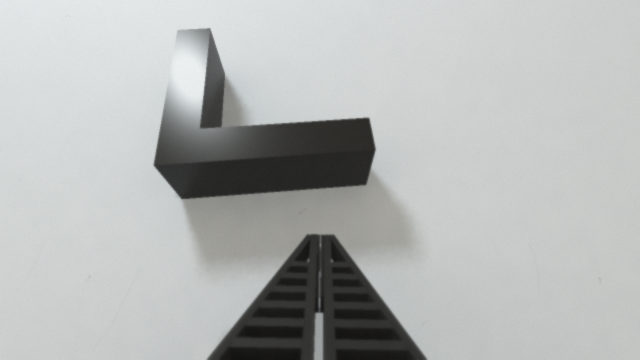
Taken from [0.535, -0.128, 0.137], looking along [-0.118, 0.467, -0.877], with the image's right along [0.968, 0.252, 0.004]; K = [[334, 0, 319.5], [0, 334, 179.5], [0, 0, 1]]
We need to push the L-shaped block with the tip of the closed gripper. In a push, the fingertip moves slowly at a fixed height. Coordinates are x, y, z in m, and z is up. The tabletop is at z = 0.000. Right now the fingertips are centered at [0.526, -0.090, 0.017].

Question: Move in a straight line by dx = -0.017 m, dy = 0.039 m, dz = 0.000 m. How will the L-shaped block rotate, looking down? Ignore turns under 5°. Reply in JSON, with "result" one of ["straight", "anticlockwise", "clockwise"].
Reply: {"result": "anticlockwise"}

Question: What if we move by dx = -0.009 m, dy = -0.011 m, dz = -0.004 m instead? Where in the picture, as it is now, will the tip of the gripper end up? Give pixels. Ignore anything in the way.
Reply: [290, 266]

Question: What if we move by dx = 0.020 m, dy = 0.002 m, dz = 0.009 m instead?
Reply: [377, 242]
